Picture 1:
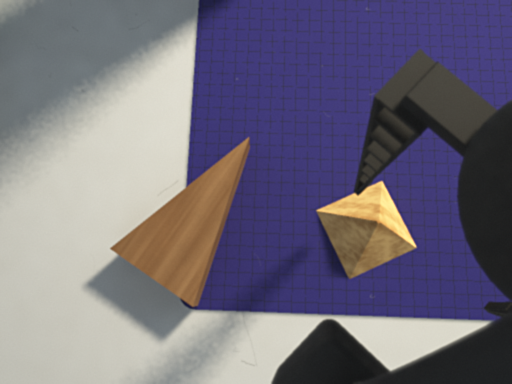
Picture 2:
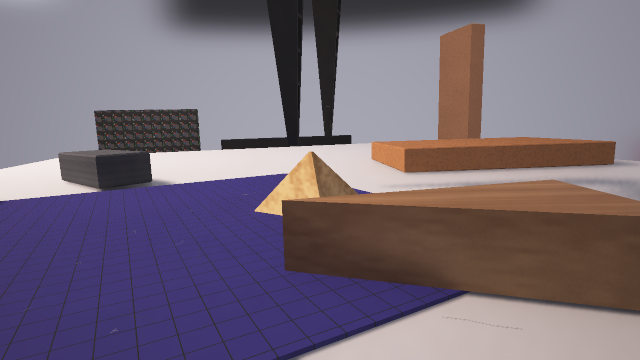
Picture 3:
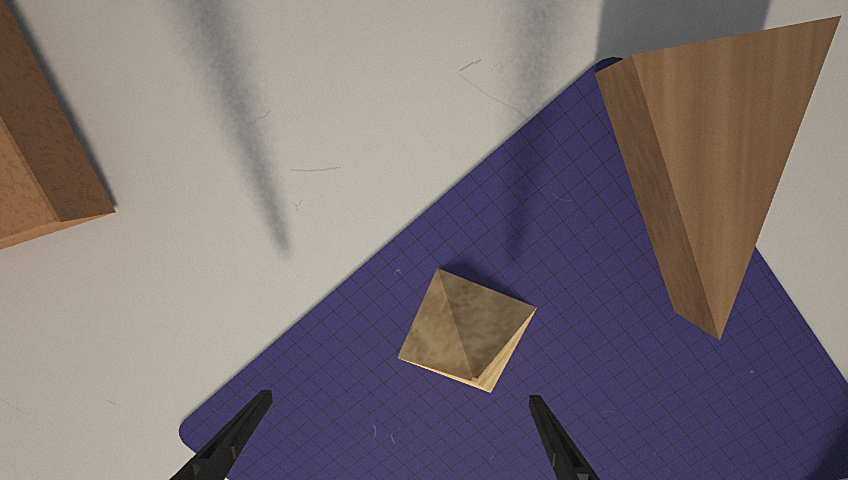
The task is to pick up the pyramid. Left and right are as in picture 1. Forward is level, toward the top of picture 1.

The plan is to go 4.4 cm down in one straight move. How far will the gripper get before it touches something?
About 2.9 cm
